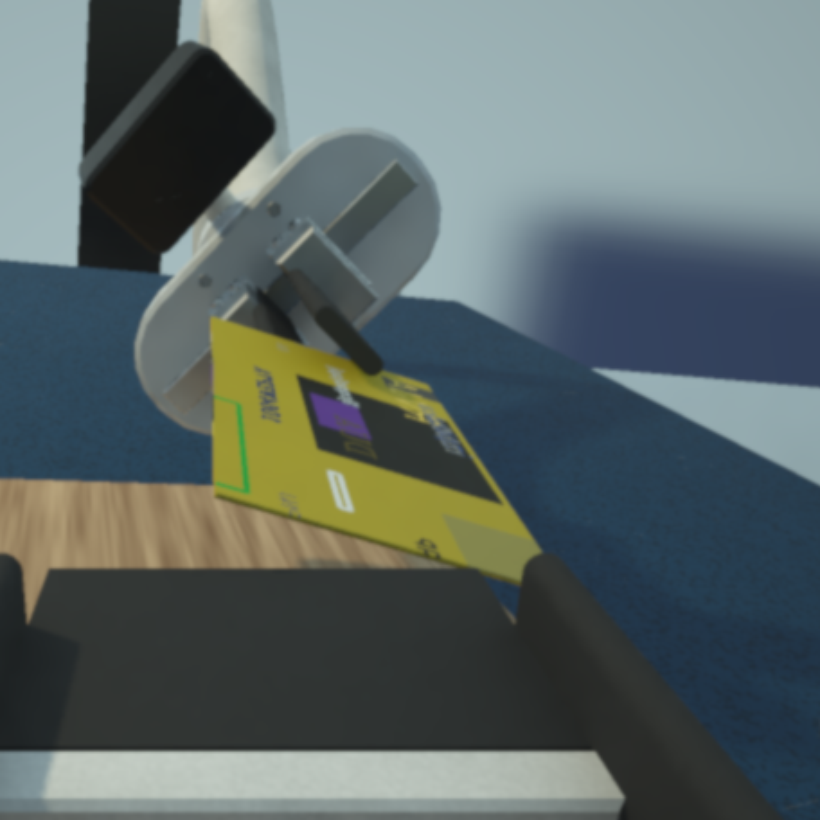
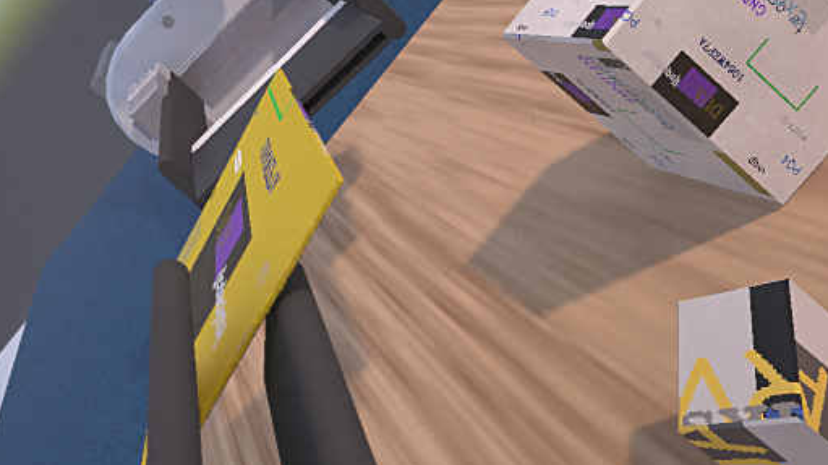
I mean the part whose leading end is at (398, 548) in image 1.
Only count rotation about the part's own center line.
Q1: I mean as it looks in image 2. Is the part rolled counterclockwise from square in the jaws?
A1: No

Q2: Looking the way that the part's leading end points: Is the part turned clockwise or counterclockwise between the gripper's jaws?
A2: Clockwise

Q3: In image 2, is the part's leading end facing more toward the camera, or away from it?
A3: Away
